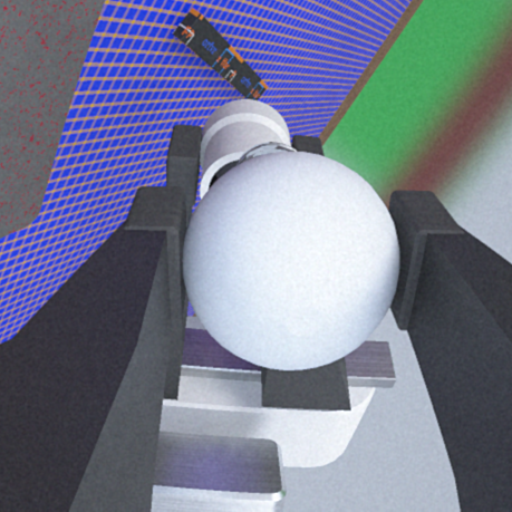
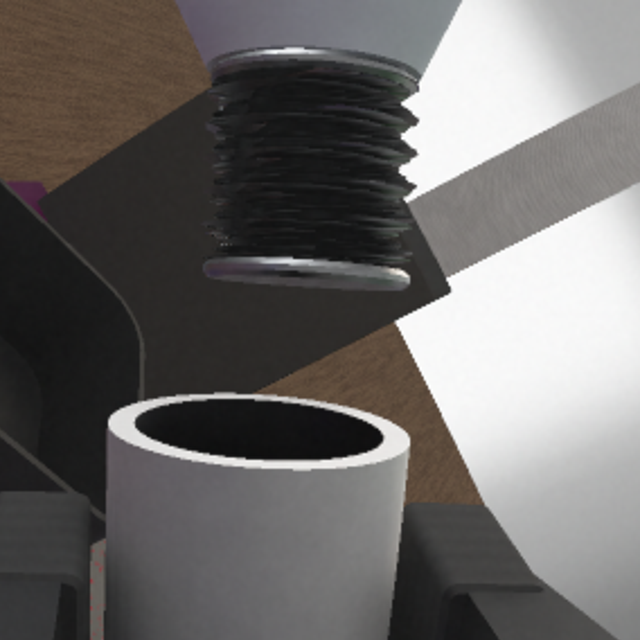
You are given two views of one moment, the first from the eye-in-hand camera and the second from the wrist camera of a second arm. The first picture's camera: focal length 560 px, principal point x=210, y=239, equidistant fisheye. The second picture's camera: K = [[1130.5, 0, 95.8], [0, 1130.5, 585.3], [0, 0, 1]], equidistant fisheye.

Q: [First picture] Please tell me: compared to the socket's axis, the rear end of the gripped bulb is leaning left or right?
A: right
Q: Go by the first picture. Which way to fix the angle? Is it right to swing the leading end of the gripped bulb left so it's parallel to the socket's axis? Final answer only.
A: no
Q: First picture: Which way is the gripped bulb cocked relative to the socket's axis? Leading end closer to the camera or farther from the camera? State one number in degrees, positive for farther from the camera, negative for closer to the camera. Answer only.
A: 9
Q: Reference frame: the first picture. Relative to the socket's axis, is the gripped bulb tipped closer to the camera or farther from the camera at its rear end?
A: closer
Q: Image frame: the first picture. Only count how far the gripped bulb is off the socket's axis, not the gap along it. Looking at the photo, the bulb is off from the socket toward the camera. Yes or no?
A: Yes
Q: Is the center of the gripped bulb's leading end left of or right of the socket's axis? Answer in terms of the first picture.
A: right
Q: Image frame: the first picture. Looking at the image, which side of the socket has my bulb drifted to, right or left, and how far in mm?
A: Right, 5.8 mm
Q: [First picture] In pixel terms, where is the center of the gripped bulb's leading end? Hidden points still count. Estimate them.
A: x=271, y=178
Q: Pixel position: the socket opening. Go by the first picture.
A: x=246, y=193
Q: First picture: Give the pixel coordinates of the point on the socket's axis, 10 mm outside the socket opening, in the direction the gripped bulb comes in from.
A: x=246, y=215
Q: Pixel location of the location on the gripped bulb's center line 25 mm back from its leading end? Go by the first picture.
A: x=283, y=227
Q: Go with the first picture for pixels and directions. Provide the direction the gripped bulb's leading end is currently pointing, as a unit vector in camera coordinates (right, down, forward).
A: [0.02, -0.44, 0.90]
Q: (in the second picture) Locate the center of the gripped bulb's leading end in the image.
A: x=306, y=282
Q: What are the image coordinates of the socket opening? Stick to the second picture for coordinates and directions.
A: x=259, y=426
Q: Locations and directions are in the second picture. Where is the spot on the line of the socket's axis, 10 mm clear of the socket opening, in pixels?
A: x=266, y=288
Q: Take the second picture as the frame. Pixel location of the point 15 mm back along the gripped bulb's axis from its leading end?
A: x=313, y=96
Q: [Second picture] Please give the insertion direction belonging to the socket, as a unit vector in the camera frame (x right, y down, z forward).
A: [-0.01, 0.93, 0.38]
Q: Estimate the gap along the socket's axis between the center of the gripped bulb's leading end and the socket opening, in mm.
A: 9.5
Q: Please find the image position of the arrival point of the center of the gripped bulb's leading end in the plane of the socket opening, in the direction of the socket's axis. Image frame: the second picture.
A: x=299, y=399
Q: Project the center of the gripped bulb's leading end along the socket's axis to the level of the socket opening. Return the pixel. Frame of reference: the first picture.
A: x=269, y=158
